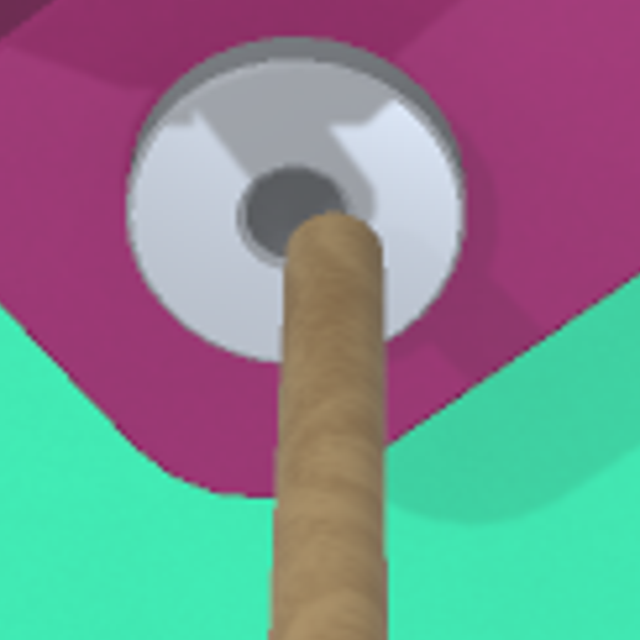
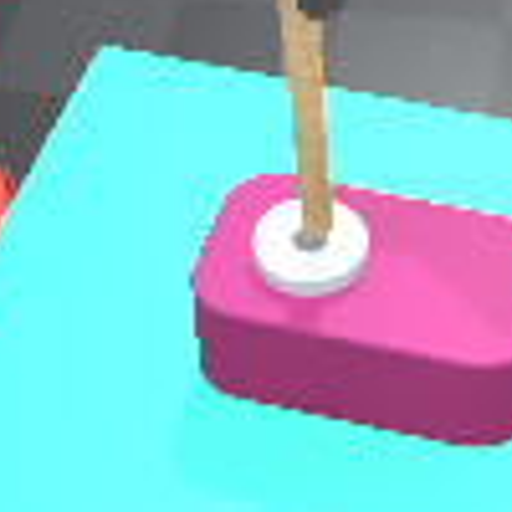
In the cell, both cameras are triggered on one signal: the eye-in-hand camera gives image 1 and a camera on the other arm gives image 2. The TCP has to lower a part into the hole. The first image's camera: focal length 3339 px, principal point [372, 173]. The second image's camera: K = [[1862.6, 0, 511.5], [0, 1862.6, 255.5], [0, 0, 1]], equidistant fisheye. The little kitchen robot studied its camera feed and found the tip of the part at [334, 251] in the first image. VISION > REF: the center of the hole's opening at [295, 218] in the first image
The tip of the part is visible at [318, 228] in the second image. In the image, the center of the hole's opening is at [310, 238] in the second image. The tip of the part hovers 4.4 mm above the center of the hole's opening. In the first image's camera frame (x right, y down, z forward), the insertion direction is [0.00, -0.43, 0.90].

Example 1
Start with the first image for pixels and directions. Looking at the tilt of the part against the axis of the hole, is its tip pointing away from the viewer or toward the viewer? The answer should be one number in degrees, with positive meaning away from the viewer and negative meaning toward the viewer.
-3

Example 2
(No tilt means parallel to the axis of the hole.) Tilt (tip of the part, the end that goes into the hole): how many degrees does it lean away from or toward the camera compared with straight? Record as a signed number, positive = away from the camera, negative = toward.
-3°
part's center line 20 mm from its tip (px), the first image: [331, 441]
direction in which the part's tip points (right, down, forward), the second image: [-0.02, 0.66, 0.75]
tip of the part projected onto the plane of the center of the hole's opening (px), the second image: [318, 246]
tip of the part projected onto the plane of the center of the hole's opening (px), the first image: [335, 217]
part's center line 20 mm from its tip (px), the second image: [310, 145]

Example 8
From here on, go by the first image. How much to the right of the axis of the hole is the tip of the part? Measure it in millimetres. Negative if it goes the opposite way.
2.3
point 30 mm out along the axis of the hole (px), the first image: [283, 480]
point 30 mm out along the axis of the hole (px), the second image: [306, 109]

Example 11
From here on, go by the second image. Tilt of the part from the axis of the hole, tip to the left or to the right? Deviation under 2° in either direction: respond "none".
right

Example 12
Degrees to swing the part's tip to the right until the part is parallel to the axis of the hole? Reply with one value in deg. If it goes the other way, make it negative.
-3
